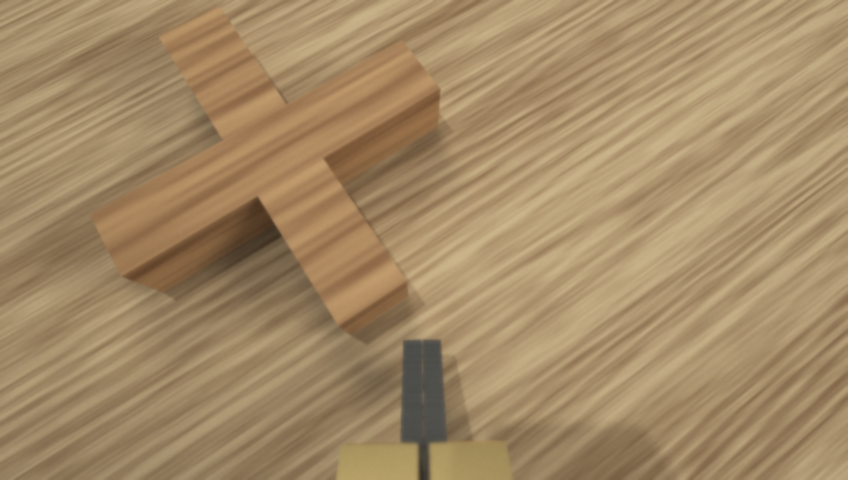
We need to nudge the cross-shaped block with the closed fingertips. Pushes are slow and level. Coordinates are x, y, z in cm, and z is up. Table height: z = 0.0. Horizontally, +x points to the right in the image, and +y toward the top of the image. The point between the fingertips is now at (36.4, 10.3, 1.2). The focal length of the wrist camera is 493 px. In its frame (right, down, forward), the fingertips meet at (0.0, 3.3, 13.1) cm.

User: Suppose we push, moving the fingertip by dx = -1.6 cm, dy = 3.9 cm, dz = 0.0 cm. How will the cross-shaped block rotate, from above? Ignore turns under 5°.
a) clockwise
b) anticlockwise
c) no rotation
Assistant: b

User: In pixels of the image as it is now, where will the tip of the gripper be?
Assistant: (366, 224)

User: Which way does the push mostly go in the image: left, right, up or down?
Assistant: up

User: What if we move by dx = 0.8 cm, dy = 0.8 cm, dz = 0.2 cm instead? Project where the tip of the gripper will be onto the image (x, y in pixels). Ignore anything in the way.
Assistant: (453, 333)
